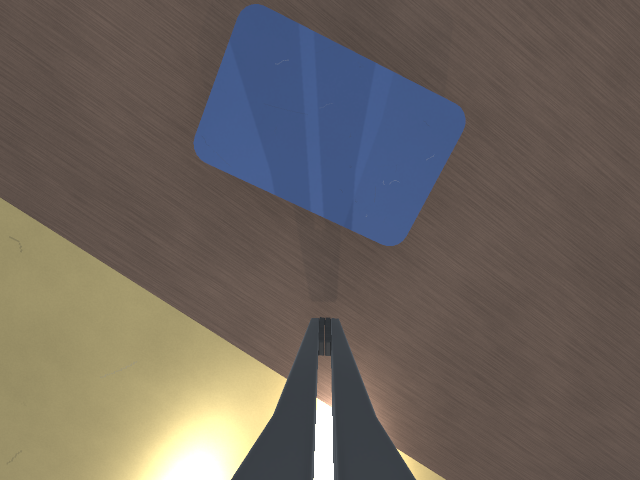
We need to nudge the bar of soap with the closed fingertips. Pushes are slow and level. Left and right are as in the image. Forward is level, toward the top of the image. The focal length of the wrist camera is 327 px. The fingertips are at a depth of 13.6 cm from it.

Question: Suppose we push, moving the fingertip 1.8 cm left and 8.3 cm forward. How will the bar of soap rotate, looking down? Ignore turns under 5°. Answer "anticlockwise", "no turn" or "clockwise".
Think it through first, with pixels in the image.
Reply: The push goes from (324, 323) to (275, 110).
In the image, it goes mostly up.
The center of mass is at (327, 137).
The push's line passes left of the center of mass.
Pushing up, left of the center of mass, turns it clockwise.
Answer: clockwise

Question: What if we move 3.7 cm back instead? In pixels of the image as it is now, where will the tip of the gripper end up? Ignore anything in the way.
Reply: (324, 401)

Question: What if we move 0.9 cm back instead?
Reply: (324, 343)
